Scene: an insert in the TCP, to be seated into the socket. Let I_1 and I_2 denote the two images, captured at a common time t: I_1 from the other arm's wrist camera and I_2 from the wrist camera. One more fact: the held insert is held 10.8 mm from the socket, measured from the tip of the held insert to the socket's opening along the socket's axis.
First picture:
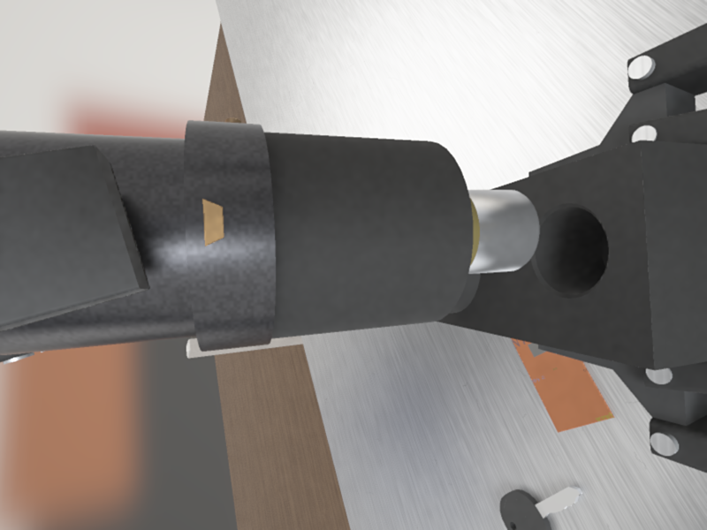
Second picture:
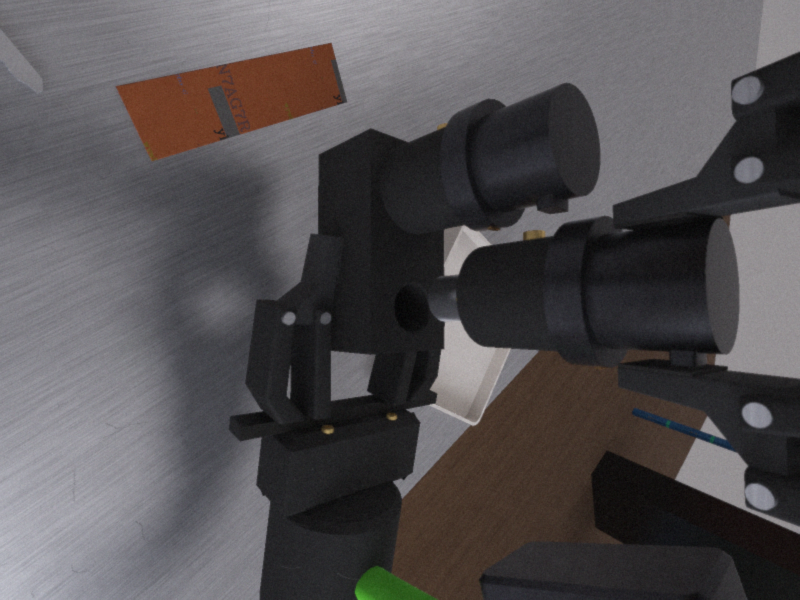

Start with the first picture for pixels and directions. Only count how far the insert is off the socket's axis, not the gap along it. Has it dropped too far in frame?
No

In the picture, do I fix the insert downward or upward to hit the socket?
Fix it downward in the picture.

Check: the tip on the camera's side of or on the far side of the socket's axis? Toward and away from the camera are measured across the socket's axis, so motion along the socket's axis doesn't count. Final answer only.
far side

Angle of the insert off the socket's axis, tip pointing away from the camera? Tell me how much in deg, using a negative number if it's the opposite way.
0.0
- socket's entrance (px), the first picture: (565, 251)
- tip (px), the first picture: (510, 230)
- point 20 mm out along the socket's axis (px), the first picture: (483, 254)
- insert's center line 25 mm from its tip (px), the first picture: (400, 233)
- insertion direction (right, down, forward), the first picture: [0.95, -0.04, 0.30]
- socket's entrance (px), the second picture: (413, 307)
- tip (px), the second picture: (442, 298)
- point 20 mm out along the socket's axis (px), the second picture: (453, 306)
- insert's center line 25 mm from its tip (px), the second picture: (499, 296)
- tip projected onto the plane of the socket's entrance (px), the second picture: (422, 299)
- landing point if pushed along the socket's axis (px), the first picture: (551, 230)

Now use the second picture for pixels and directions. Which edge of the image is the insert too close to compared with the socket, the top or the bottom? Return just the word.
top
